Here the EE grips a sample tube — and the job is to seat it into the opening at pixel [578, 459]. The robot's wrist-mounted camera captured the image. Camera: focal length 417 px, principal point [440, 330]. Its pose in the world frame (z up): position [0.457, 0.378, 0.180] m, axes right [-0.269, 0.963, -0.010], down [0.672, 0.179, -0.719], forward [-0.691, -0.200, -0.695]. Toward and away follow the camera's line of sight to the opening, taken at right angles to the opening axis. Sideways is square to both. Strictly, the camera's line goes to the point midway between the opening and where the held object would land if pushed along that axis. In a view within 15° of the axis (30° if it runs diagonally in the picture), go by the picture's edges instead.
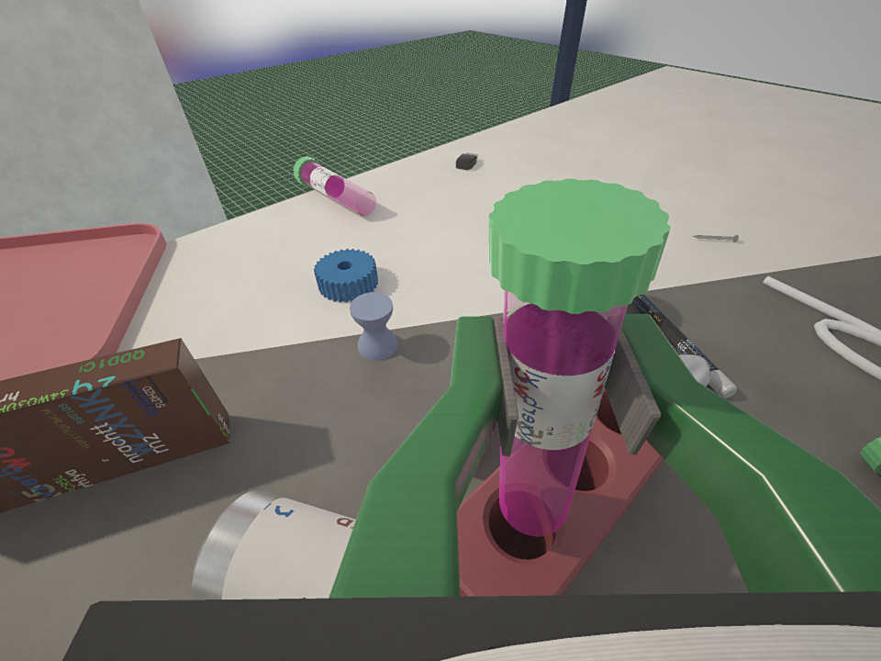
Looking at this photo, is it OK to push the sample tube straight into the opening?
Not yet. Swing the sample tube's tail end 4 degrees to the right, pivoting on its bottom. Move the sample tube 8.1 mm to the right and 26.4 mm away from the viewer. Then push it straight in.
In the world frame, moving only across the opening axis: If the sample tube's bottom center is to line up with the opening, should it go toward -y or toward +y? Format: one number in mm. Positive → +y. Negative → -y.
14.4
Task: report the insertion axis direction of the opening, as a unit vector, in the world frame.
[0.00, 0.00, -1.00]
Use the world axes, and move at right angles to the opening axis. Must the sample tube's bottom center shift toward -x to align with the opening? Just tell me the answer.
yes
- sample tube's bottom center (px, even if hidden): [533, 502]
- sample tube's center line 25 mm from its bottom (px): [539, 460]
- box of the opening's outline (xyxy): [547, 432, 610, 488]
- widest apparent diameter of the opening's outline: 66 px
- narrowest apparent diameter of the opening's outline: 51 px
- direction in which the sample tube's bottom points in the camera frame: [0.08, 0.73, 0.68]
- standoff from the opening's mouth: 7.9 mm
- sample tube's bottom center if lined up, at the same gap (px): [583, 447]
